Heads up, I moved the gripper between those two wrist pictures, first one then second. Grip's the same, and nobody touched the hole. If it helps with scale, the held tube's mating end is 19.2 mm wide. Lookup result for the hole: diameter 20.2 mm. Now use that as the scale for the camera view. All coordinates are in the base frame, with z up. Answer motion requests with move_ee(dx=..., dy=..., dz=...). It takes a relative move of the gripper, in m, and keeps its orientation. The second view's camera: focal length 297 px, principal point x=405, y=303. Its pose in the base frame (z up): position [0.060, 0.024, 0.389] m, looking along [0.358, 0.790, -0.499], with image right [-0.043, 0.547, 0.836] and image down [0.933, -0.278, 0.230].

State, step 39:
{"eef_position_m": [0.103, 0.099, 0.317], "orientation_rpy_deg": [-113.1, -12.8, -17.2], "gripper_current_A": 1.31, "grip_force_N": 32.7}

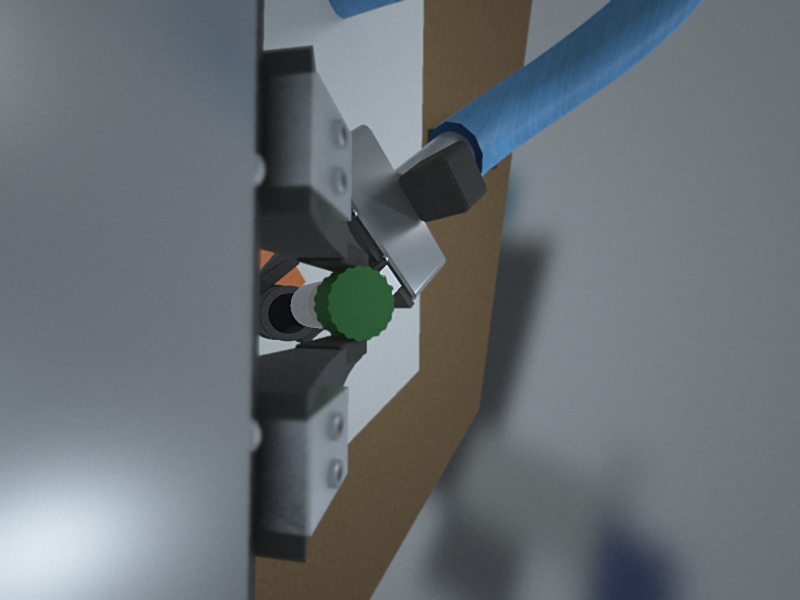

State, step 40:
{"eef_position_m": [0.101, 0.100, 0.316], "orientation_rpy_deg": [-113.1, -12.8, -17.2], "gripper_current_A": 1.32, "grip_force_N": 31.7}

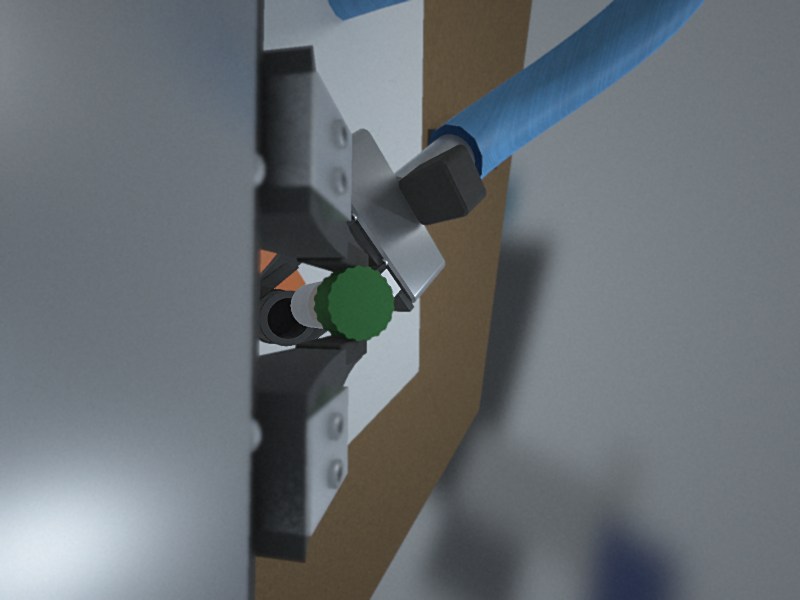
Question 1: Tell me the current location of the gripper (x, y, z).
[0.101, 0.100, 0.316]
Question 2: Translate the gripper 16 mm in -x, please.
move_ee(dx=-0.016, dy=0.000, dz=0.000)
